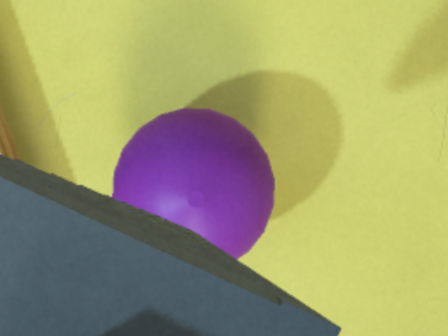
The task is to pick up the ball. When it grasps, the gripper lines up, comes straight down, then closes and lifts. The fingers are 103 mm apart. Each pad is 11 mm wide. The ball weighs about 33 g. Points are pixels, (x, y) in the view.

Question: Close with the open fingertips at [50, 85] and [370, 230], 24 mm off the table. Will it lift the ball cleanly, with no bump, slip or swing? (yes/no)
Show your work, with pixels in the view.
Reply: Way in: clear.
The fingers overlap it by 23 mm from their tips.
Width at the pads: 45 mm
Once gripped, the pads press on it about 10° from head-on.
Weight: about 33 g
Center of mass: [193, 188], 10 mm horizontally from the middle of where it's gripped
The pads can hold that.
Answer: yes
